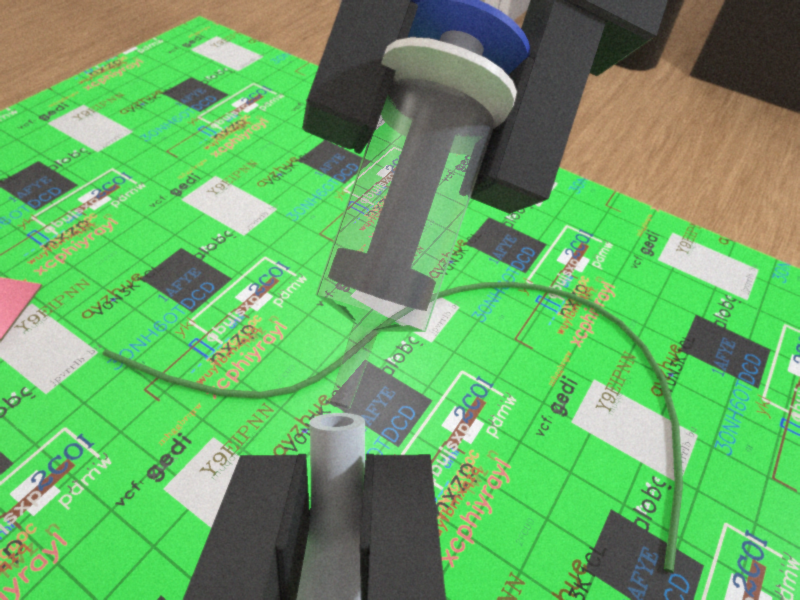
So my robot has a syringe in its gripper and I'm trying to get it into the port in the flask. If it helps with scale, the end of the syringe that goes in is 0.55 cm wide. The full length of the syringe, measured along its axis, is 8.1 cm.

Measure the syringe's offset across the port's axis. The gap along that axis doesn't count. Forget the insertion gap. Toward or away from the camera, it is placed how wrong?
Too much toward the camera
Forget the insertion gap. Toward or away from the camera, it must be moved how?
Away from the camera
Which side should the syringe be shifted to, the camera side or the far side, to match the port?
The far side, 8 mm.
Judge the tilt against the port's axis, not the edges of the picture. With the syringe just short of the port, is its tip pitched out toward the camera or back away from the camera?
Out toward the camera
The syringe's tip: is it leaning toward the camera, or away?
toward
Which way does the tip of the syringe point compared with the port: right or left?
Left
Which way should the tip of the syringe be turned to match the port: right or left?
Right
